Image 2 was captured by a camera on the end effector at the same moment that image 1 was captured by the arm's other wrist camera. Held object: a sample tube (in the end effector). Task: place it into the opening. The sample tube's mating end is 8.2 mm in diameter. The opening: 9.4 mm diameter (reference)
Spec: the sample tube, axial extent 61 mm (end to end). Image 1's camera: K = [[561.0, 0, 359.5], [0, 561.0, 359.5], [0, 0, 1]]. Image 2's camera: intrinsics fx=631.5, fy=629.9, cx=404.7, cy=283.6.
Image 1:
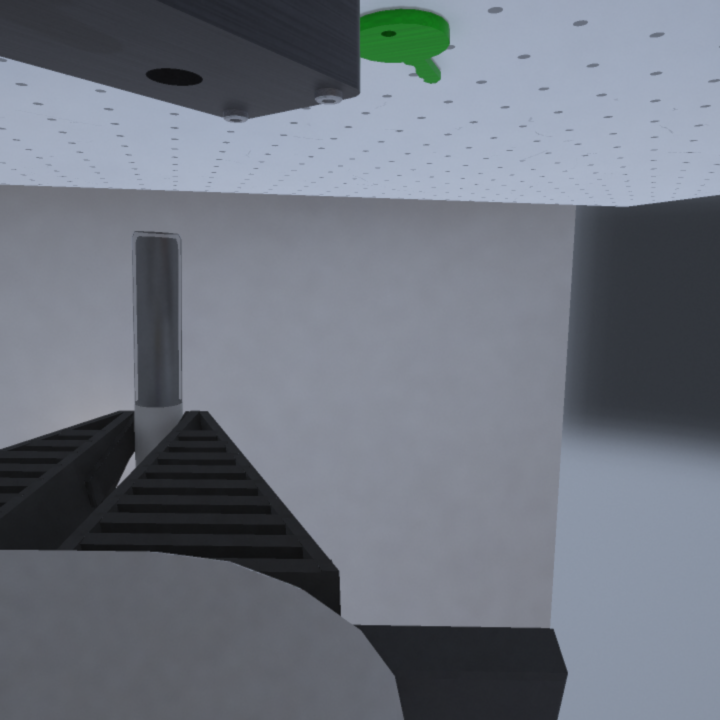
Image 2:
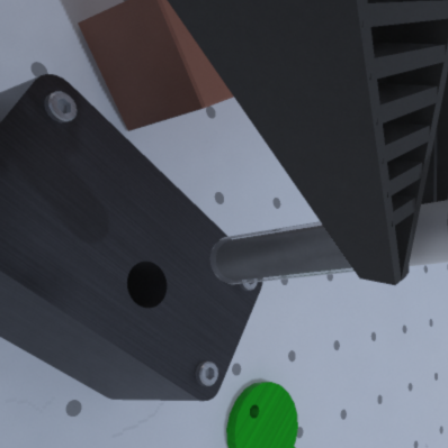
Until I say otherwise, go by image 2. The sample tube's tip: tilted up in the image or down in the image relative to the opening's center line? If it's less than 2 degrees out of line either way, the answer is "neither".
neither
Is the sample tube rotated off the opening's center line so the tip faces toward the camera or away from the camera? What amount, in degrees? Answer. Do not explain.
Away, 3 degrees
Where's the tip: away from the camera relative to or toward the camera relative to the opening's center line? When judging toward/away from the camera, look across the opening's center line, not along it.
Toward
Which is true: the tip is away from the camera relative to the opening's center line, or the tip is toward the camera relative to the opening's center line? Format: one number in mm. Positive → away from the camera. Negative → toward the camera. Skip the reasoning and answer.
-4.2
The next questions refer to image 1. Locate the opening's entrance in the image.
(174, 77)
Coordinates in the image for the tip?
(157, 232)
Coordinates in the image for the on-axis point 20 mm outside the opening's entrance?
(181, 197)
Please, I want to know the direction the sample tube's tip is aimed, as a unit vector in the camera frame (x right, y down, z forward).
[0.05, -0.99, -0.16]
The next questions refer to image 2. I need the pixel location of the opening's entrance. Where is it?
(147, 284)
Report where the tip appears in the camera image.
(227, 261)
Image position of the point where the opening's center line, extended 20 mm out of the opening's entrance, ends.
(221, 275)
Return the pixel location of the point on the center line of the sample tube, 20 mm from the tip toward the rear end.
(317, 248)
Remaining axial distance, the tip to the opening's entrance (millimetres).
26.2 mm
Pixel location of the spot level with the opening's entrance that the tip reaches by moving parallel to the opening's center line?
(127, 274)
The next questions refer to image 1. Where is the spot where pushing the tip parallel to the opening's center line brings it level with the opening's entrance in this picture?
(146, 70)
